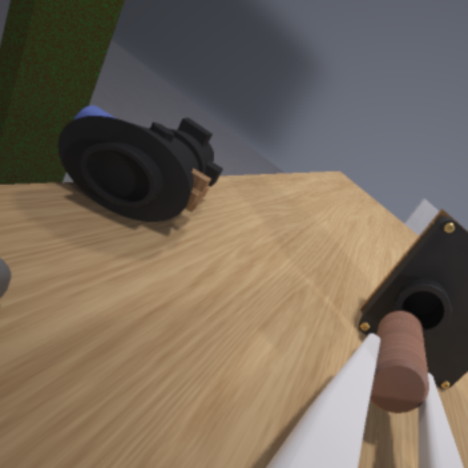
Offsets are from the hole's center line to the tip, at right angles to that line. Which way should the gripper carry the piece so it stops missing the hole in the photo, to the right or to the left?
It should carry it to the right.
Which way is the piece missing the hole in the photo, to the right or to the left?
It's missing it to the left.
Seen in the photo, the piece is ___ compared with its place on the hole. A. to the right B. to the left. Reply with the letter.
B
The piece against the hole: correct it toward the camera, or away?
toward the camera
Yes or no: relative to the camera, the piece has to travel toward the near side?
Yes
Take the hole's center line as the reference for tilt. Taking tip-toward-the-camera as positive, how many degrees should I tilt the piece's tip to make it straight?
3 degrees
